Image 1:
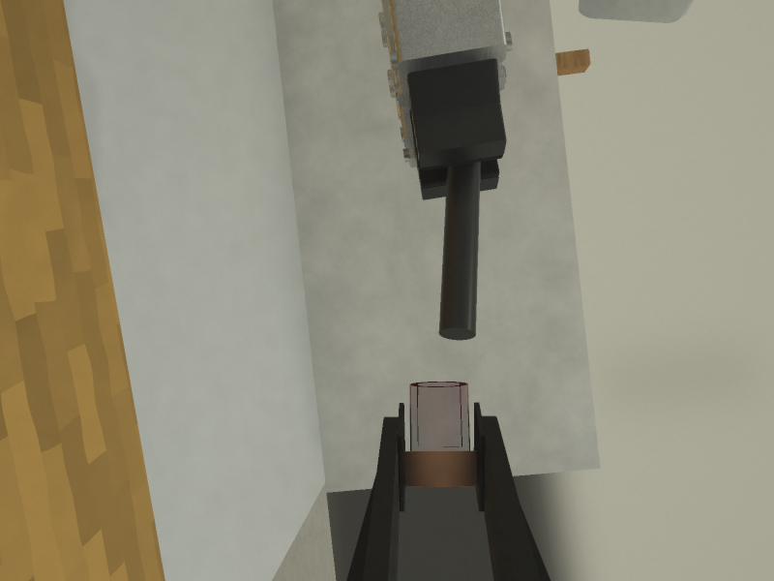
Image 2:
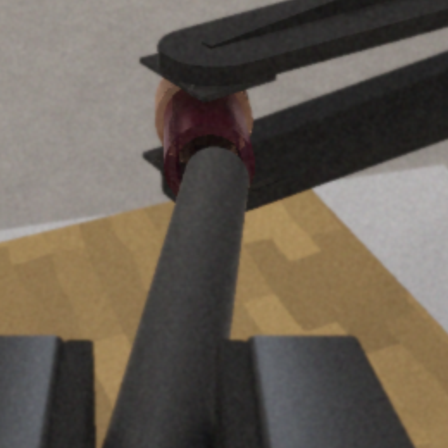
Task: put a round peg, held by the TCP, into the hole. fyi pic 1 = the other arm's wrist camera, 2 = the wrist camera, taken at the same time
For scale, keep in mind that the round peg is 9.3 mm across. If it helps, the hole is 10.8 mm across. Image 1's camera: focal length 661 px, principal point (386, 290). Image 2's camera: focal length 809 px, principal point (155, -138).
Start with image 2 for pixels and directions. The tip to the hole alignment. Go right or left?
left
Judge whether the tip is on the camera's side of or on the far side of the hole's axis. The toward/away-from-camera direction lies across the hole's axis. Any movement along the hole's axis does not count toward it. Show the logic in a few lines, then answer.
Image 2: tip at (216, 178), hole at (209, 166)
Image 1: tip at (457, 334), hole at (438, 384)
Let g be the gap along the axis, d the offset away from image 2's camera, and s the offset to the right in image 2
s ≈ 0.8 mm
In image 2 it looks 1.7 mm out along the axis: 0.48 g + 0.88 d - 0.01 s = 1.7
In image 1 it looks 12.5 mm out along the axis: 1.0 g + 0.01 d + 0.1 s = 12.5
Solving: g = 12.5 mm, d = -4.9 mm
Answer: camera's side
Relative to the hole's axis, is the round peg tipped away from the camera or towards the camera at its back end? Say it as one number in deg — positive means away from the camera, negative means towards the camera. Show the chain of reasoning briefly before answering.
Tip at (216, 178)
30 mm back along its center line: (189, 305)
If it were straight, that would be at (236, 326)
The difference has a component of 23.2 px towards the camera
At about 8.57 px/mm, that's 23.2 / 8.57 = 2.7 mm
Its back end leans asin(2.7 / 30) = 5° that way, so its tip points away from the camera
Answer: -5
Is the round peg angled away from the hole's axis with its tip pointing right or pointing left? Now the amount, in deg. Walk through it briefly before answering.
Tip at (216, 178)
30 mm back along its center line: (189, 305)
If it were straight, that would be at (236, 326)
The difference has a component of 43.8 px left
At about 9.38 px/mm, that's 43.8 / 9.38 = 4.7 mm
Its back end leans asin(4.7 / 30) = 9° that way, so its tip points right
Answer: right, 9 deg
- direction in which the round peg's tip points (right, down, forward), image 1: [-0.08, 0.92, -0.39]
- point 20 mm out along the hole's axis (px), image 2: (218, 242)
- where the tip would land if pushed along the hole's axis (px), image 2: (210, 137)
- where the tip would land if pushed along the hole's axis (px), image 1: (458, 384)
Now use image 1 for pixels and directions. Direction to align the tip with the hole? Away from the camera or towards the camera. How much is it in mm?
away, 0.1 mm
